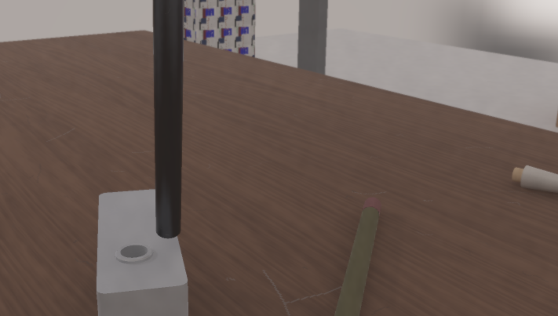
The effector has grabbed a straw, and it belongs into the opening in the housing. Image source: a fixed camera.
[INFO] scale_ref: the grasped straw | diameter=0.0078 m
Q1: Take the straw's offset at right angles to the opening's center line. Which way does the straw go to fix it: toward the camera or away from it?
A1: Toward the camera, 1.4 mm.
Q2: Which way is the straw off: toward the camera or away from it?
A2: Away from the camera, 1.4 mm.
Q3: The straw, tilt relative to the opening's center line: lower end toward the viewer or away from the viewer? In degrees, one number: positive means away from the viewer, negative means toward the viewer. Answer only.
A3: 17
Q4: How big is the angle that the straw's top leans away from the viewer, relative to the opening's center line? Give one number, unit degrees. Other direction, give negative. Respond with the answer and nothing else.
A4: -17
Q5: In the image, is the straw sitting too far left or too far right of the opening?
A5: Right
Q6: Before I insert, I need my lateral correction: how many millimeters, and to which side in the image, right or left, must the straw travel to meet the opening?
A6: 10.8 mm, left
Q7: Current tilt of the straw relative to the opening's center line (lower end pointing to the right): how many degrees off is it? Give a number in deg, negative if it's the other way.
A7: -1
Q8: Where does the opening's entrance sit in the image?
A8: [134, 251]
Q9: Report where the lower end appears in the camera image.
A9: [168, 229]
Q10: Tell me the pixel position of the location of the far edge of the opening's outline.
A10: [134, 245]
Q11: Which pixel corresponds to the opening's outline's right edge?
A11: [147, 250]
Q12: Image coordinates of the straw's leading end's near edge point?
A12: [168, 238]
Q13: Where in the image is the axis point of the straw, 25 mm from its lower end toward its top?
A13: [168, 166]
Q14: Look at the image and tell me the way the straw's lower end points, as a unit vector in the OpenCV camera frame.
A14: [-0.07, 0.83, 0.55]
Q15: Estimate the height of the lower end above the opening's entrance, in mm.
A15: 5.8 mm
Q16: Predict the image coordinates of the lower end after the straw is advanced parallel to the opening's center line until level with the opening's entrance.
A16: [168, 246]
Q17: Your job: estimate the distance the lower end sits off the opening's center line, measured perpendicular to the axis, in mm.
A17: 10.9 mm
